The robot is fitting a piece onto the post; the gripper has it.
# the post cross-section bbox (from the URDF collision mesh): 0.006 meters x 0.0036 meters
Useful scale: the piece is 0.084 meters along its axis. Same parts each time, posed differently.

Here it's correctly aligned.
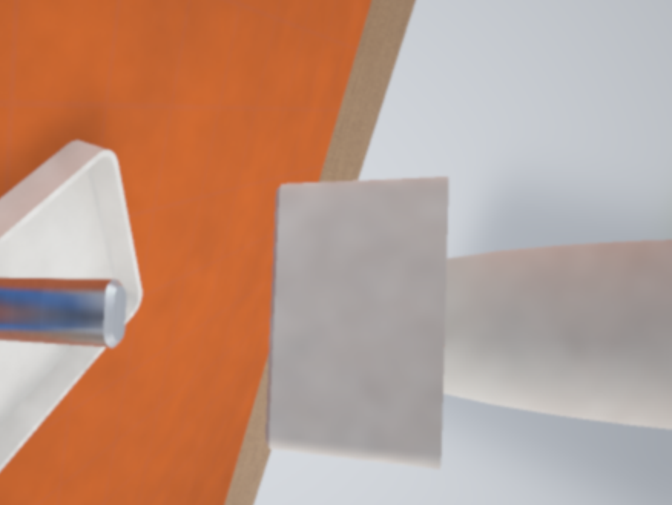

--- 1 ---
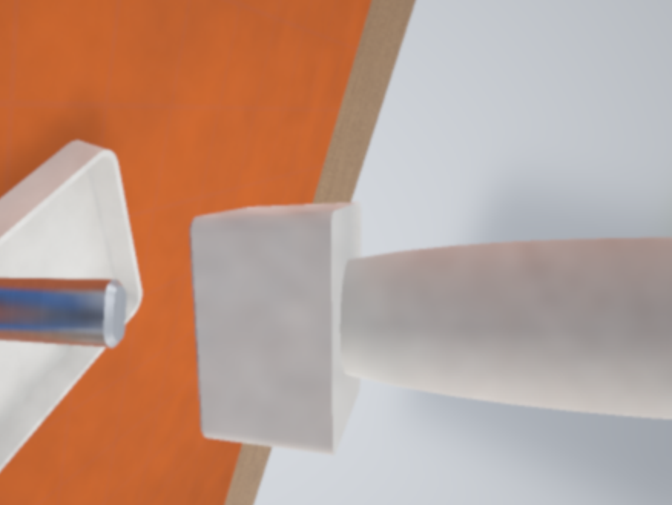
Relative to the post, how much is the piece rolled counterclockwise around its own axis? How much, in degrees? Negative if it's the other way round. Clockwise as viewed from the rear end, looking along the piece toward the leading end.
16

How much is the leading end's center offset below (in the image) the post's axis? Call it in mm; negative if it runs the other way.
0

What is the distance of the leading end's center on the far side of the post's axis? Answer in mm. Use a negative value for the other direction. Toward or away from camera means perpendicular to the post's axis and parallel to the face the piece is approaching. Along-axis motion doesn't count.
4

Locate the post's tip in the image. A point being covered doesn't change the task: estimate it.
(119, 313)

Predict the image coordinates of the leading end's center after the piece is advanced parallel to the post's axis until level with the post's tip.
(139, 309)

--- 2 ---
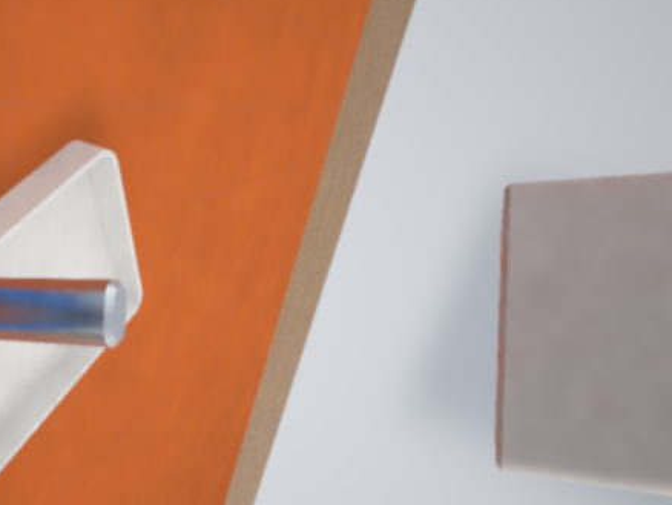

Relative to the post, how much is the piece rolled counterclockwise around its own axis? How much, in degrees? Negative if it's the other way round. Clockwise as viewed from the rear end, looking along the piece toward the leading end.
0

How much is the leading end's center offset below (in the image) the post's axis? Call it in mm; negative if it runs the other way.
0

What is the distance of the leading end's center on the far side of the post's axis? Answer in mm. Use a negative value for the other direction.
2

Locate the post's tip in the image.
(119, 313)

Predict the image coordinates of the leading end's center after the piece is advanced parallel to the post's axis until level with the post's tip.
(129, 314)
